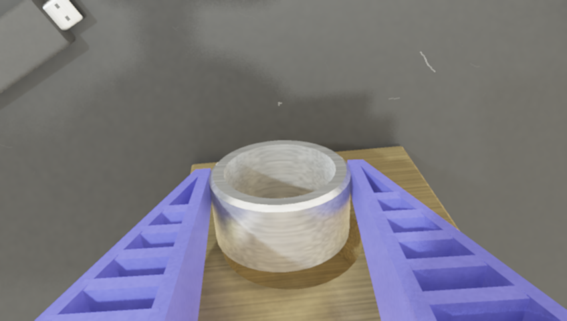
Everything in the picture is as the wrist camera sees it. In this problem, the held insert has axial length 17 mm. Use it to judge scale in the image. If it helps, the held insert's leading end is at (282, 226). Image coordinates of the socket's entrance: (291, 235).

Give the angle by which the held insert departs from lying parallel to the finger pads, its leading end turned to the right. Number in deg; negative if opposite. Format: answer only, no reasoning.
0

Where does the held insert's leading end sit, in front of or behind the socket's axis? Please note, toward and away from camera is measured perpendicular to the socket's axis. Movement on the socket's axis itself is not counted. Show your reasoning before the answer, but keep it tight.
Leading end at (282, 226), socket at (291, 235)
Gap along the axis ≈ 2.5 mm
Pushed straight in, it lands at (283, 234)
Its miss has a component of 1.8 px away from the viewer
Scale that way ≈ 2.57 px/mm
Offset = 1.8 / 2.57 = 0.7 mm
Final answer: Behind

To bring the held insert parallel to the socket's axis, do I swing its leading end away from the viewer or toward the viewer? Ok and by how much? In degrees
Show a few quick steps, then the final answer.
If it were straight, the held insert would be seen about 51° from end-on
It's seen about 54° from end-on
Its rear end leans 54 - 51 = 3° away from the viewer, so its leading end points toward the viewer
Final answer: Away, 3 degrees

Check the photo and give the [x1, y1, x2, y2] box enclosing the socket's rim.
[222, 195, 362, 289]

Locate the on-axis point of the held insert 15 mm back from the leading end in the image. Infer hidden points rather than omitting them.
(279, 175)

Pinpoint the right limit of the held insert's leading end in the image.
(348, 223)

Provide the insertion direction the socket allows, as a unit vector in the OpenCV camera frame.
[0.05, 0.86, 0.51]

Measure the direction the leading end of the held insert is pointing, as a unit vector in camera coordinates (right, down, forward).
[0.04, 0.89, 0.46]

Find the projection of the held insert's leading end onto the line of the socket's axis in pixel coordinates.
(291, 228)
